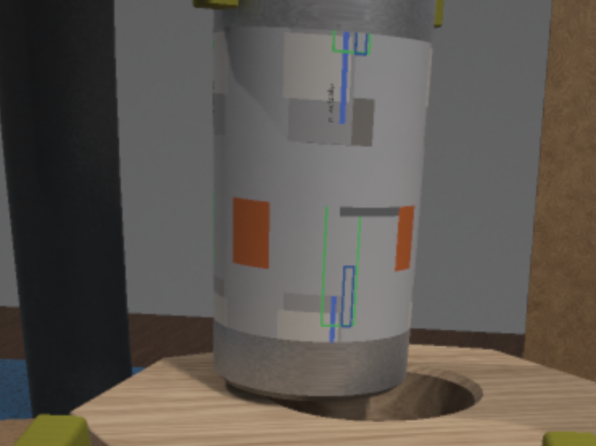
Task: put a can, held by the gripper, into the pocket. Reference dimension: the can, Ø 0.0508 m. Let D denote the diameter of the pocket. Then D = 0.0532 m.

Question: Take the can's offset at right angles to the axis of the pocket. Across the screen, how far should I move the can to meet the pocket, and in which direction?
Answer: 16.6 mm to the right
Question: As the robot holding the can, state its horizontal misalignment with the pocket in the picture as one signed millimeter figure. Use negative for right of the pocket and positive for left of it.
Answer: +16.6 mm
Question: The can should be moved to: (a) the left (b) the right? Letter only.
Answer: b
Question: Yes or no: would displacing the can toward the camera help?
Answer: Yes
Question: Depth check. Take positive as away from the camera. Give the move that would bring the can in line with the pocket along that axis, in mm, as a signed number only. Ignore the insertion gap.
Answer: -4.9
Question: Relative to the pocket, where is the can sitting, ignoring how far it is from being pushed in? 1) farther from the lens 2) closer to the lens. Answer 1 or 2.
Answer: 1
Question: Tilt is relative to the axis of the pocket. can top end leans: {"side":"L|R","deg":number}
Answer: {"side":"R","deg":2}
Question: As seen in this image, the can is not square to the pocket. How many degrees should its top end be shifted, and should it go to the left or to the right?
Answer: 2 degrees, to the left
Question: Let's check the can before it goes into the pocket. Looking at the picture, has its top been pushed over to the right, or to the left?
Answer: Right
